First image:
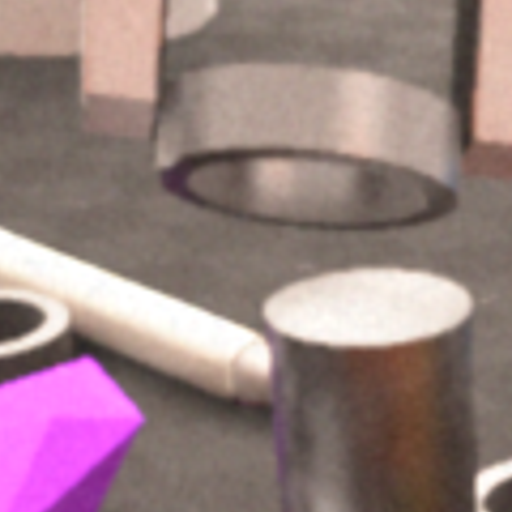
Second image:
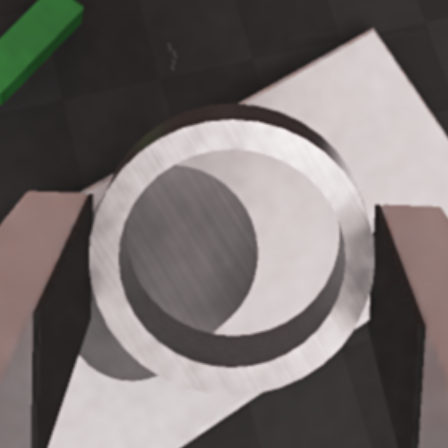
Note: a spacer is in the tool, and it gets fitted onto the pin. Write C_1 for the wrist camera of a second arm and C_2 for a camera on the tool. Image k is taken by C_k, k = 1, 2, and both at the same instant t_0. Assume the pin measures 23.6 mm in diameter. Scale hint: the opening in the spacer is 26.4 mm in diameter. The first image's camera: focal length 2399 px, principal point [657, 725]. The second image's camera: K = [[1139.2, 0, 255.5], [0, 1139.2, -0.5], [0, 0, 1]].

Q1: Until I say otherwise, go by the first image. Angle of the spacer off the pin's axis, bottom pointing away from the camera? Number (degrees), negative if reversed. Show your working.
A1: If it were straight, the spacer would be seen about 72° from end-on
It's seen about 104° from end-on
Its upper end leans 104 - 72 = 32° farther from the camera, so its bottom points closer to the camera
So: -32
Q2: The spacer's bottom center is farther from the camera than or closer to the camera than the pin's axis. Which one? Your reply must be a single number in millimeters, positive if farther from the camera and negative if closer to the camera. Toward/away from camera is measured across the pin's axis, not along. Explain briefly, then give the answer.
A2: The first image: bottom at [308, 192], pin at [368, 306]
The second image: bottom at [233, 233], pin at [172, 250]
Let g be the gap along the axis, d the offset away from the first image's camera, and s the offset to the right in the first image
s ≈ -5.9 mm
In the first image it looks 12.6 mm out along the axis: 0.94 g + 0.35 d = 12.6
In the second image it looks 5.7 mm out along the axis: 0.23 g - 0.87 d - 0.43 s = 5.7
Solving: g = 13.4 mm, d = -0.1 mm
So: -0.1
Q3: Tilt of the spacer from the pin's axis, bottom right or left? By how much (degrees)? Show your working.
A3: Bottom at [308, 192]
10 mm back along its center line: [313, 103]
If it were straight, that would be at [301, 103]
The difference has a component of 10.8 px right
At about 9.18 px/mm, that's 10.8 / 9.18 = 1.2 mm
Its upper end leans asin(1.2 / 10) = 7° that way, so its bottom points left
So: Left, 7 deg
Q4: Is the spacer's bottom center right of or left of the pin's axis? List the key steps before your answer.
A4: Bottom at [308, 192], pin at [368, 306]
Gap along the axis ≈ 13.5 mm
Pushed straight on, it lands at [316, 308]
Its miss has a component of 52.0 px left
Scale that way ≈ 8.85 px/mm
Offset = 52.0 / 8.85 = 5.9 mm
So: Left
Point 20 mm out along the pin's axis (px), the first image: [358, 132]
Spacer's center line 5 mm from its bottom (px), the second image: [232, 247]
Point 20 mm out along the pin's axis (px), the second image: [194, 216]
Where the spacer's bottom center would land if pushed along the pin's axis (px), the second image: [215, 255]
